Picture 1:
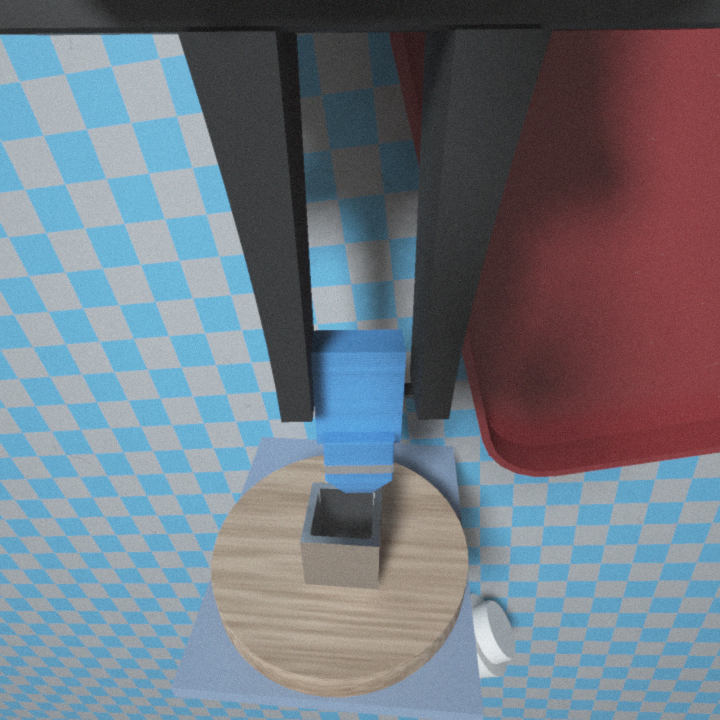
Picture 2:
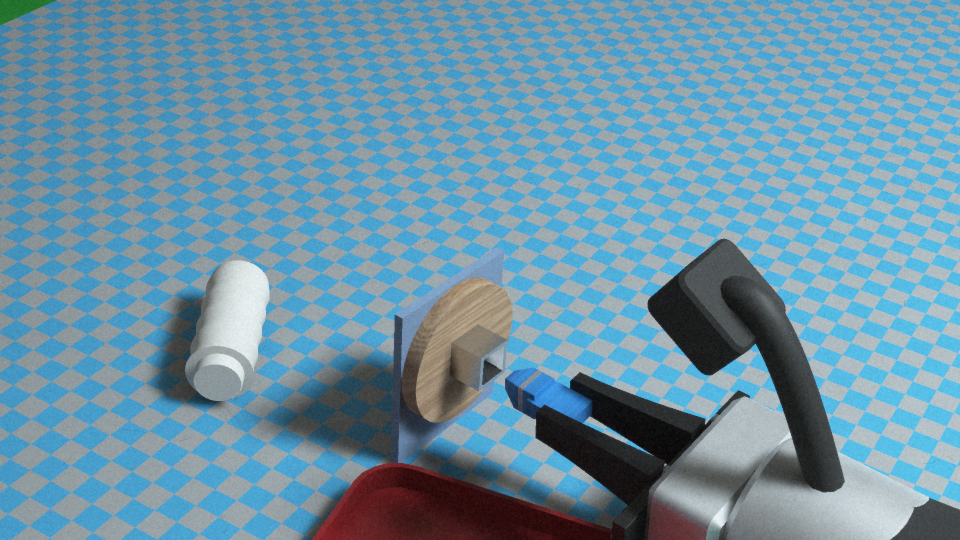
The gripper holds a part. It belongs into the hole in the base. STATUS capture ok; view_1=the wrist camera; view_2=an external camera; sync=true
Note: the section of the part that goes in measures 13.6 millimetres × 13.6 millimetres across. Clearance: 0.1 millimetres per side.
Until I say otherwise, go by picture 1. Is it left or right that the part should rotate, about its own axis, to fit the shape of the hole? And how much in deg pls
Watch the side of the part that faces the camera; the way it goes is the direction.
6 deg left
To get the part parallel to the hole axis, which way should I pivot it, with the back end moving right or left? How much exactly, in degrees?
0 deg
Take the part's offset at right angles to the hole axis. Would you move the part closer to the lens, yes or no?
No
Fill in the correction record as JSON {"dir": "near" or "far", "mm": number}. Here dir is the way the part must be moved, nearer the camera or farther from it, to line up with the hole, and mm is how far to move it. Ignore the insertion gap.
{"dir": "far", "mm": 1.4}
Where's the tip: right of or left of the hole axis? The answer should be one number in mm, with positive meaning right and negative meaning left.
3.6
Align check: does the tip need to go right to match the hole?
No
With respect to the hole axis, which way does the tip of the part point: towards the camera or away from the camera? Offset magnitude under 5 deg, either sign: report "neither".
neither
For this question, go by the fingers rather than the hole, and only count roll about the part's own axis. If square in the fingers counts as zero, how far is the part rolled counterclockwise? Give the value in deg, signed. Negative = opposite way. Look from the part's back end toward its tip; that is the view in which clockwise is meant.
0
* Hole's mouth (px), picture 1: (343, 512)
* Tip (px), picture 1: (358, 481)
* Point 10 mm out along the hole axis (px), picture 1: (342, 482)
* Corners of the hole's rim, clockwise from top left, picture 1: (318, 488), (374, 491), (371, 539), (309, 535)
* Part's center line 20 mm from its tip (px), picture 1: (358, 411)
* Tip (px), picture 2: (509, 379)
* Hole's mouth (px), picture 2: (493, 365)
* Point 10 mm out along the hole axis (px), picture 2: (511, 375)
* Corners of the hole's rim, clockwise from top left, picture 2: (483, 360), (504, 345), (502, 370), (481, 386)
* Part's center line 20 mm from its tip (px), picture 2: (548, 401)
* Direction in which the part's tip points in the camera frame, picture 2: [-0.77, -0.39, 0.50]
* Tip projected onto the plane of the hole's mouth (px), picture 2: (487, 367)
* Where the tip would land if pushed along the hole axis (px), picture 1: (358, 516)
